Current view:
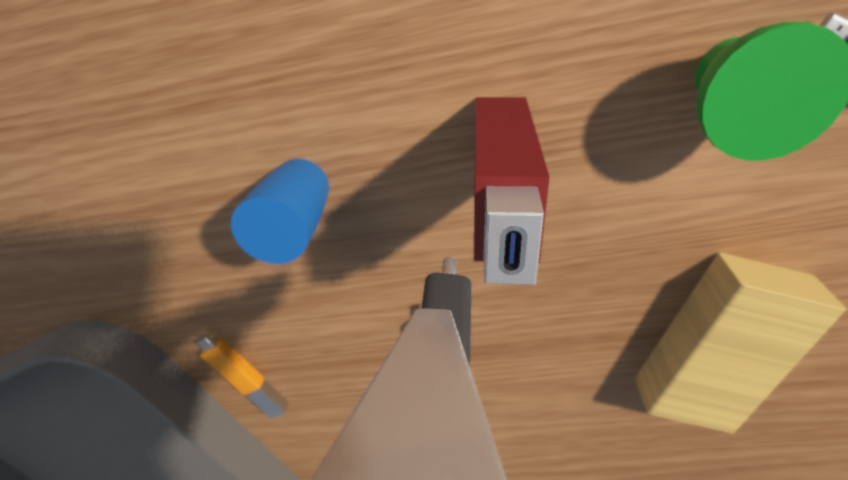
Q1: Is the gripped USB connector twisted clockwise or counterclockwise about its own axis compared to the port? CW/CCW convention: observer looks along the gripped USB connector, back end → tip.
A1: clockwise

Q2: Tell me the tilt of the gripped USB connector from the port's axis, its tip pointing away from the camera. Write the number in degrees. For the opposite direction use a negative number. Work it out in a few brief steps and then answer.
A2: If it were straight, the gripped USB connector would be seen about 36° from end-on
It's seen about 40° from end-on
Its back end leans 40 - 36 = 4° away from the camera, so its tip points towards the camera
Final answer: -4

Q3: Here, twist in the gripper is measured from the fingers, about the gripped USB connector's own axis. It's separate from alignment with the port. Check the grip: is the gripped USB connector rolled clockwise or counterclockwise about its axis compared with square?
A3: clockwise

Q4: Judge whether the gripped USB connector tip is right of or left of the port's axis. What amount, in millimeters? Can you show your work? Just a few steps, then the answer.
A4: Tip at (448,273), port at (512,251)
Gap along the axis ≈ 0.4 mm
Pushed straight in, it lands at (448,271)
Its miss has a component of 64.6 px left
Scale that way ≈ 5.46 px/mm
Offset = 64.6 / 5.46 = 11.8 mm
Final answer: left, 11.8 mm

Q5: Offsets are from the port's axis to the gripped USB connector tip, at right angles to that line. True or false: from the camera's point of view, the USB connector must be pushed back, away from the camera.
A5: False

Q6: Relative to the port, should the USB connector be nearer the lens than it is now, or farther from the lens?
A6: Nearer

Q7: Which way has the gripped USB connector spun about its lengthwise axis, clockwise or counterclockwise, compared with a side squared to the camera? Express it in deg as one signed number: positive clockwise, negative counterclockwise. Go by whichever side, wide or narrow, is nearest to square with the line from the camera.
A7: 2

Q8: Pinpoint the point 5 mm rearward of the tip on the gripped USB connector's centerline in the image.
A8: (446,291)

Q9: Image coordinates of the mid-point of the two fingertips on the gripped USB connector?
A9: (434,360)

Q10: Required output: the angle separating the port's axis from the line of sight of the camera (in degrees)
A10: 33°

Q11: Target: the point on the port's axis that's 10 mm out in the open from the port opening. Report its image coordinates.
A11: (516,284)

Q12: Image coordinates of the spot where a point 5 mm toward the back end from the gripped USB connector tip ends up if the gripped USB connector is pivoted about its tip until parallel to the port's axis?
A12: (446,289)

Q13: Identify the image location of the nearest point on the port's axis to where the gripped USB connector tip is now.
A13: (512,252)
